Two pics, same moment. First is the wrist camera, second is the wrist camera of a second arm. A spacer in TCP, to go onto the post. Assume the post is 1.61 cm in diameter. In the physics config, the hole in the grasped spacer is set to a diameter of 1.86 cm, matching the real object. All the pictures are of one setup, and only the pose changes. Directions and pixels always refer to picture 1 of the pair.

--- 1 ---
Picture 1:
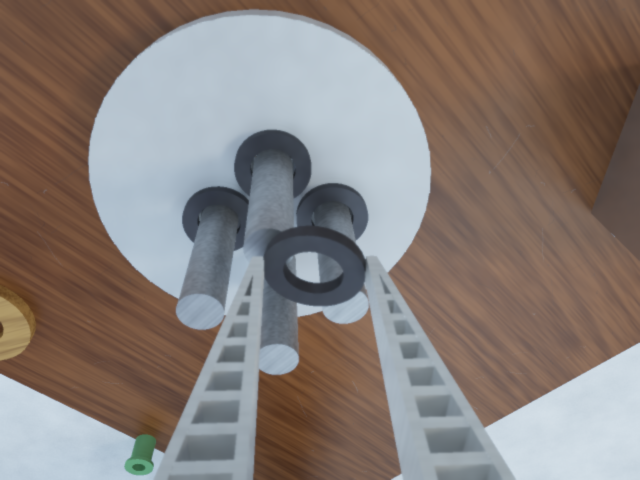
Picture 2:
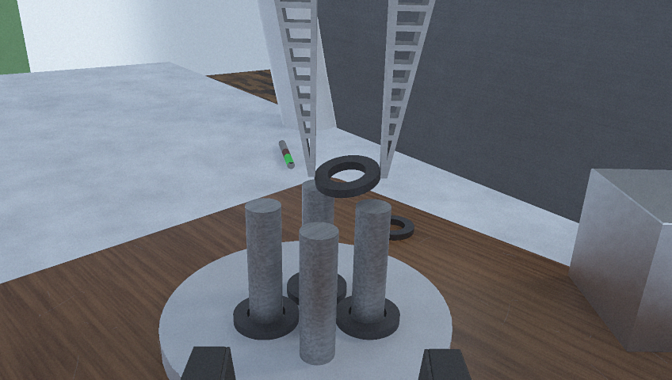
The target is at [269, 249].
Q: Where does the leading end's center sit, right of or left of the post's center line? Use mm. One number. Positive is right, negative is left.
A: 14.3
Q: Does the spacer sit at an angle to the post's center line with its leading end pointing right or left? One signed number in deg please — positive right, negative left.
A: 10
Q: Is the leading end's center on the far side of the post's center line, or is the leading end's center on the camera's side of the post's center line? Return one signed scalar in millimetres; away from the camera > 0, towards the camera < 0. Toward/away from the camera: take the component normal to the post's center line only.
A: 2.4

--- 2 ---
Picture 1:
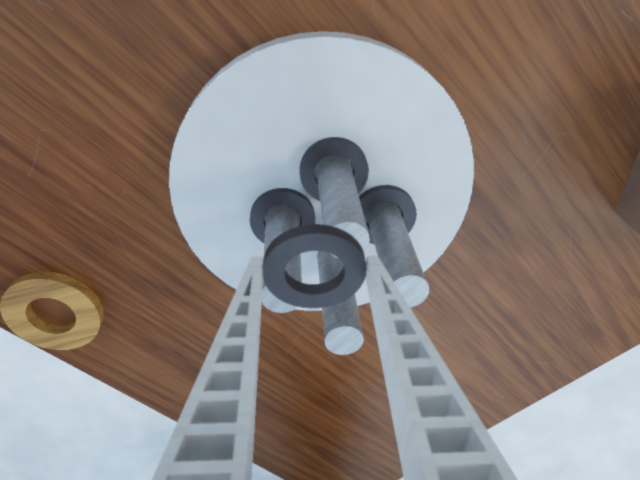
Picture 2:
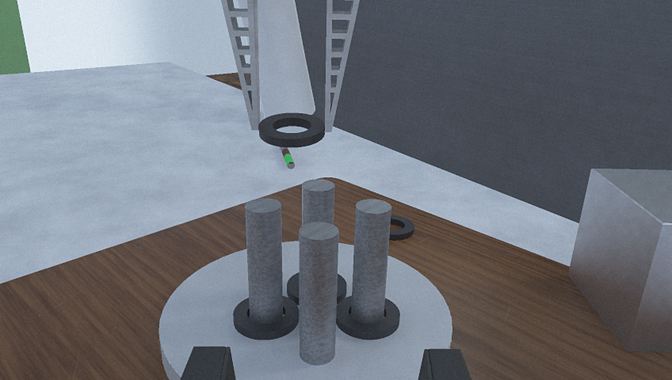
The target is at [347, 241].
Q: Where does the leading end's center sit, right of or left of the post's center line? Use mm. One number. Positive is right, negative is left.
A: -12.0
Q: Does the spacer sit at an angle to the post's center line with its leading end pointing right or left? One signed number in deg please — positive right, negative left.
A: 1
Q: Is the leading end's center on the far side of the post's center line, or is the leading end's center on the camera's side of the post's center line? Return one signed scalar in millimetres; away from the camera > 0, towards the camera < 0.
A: -9.3

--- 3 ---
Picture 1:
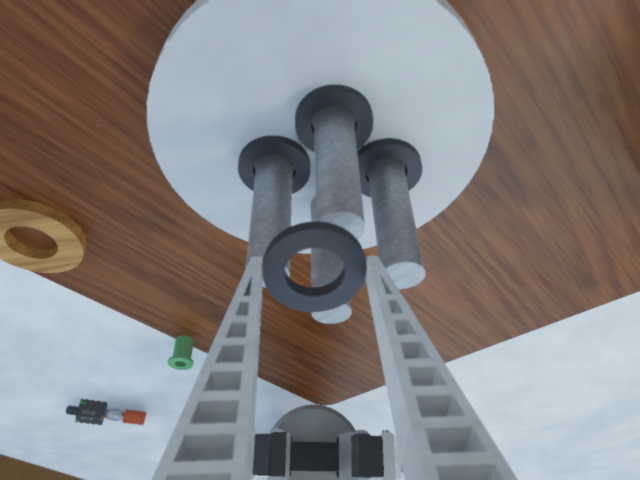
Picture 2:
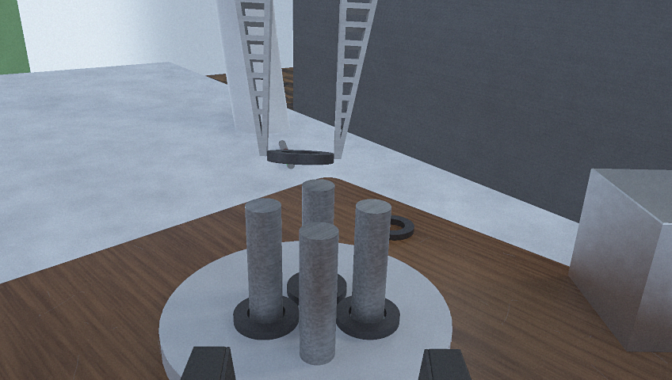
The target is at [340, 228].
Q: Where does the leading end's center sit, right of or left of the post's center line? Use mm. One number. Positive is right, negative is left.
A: -8.9
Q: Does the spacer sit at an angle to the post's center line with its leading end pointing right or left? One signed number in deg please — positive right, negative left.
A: -3
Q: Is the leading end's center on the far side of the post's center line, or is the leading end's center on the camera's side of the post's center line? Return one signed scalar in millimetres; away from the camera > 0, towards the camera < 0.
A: 1.8

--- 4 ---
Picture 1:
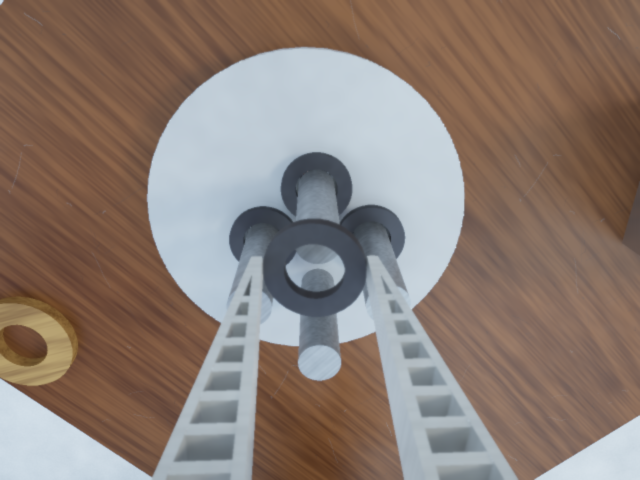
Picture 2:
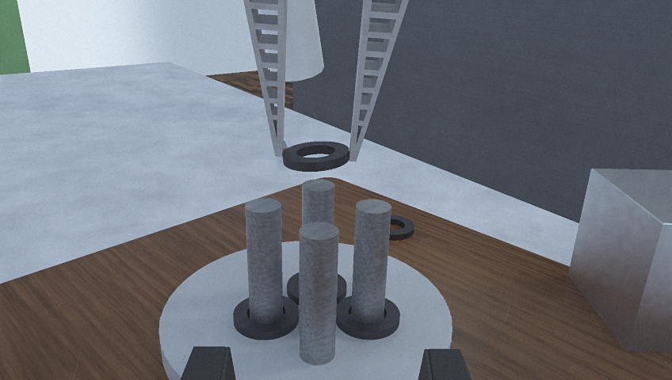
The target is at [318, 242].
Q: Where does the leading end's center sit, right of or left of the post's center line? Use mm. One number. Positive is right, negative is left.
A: -1.1
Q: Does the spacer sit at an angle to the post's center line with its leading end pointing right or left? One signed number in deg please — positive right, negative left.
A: 5
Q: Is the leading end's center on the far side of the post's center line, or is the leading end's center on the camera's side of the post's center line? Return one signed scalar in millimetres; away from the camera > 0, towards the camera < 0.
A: 1.7
